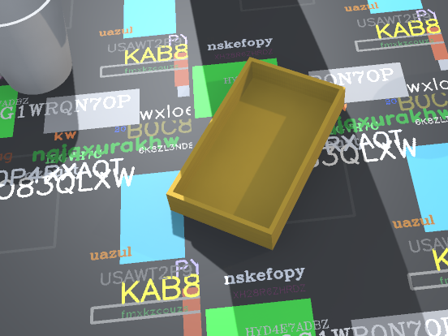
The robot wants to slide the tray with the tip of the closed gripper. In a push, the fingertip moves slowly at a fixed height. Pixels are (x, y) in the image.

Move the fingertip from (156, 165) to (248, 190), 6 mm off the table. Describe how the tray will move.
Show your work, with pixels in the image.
In the image, it goes mostly right.
The center of mass is at (260, 150).
The push's line passes below the center of mass.
Pushing right, below the center of mass, turns it counterclockwise.
Answer: It slides, and turns counterclockwise by about 30° (seen from above).
